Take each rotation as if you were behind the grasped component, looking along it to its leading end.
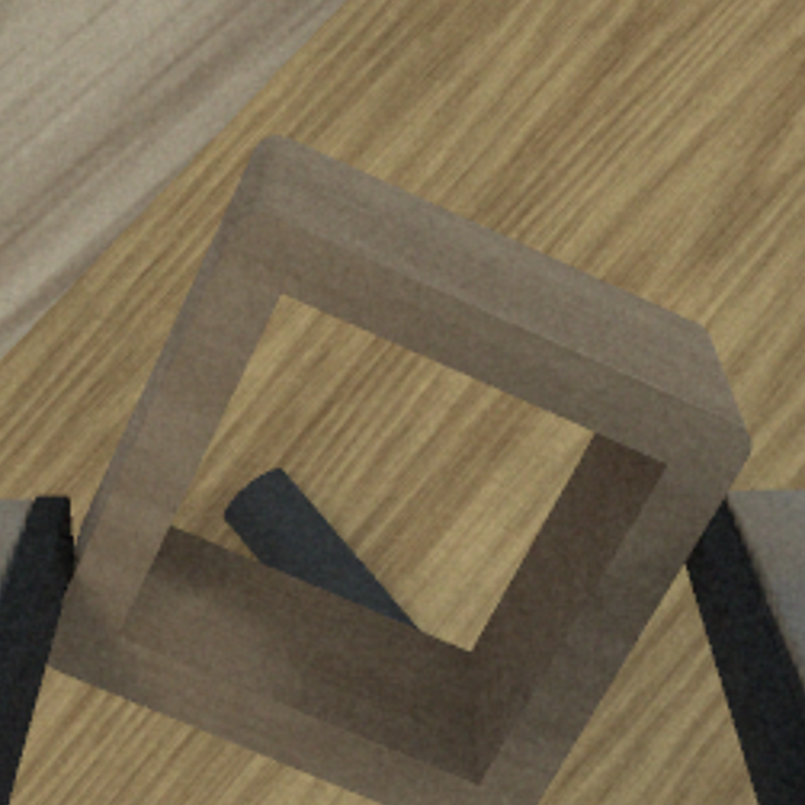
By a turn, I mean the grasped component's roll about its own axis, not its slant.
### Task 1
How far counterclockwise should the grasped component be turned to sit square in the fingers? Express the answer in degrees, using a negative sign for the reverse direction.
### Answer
+26
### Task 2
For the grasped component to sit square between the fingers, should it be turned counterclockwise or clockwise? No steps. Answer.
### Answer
Counterclockwise
